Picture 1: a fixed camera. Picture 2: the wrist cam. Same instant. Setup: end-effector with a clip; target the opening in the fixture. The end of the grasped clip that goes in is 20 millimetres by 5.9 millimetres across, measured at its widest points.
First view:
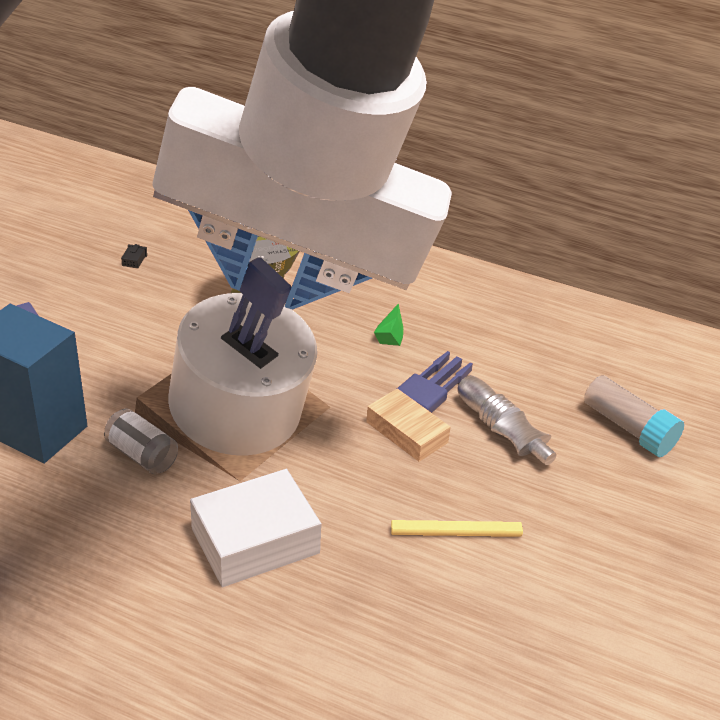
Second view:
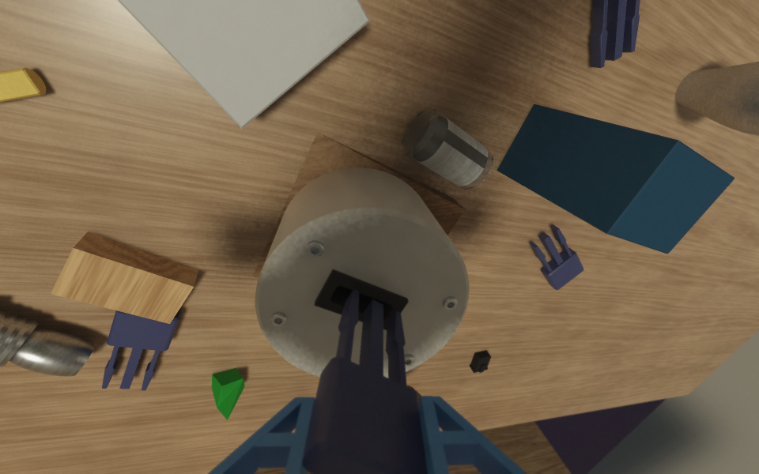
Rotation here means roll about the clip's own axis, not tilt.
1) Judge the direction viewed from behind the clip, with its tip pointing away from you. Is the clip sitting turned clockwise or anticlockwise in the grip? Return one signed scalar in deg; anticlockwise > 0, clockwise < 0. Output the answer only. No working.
-30

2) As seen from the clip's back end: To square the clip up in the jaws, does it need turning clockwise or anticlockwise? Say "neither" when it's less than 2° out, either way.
anticlockwise

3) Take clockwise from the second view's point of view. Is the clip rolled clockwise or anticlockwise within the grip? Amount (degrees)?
30° clockwise

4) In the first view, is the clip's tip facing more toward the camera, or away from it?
away
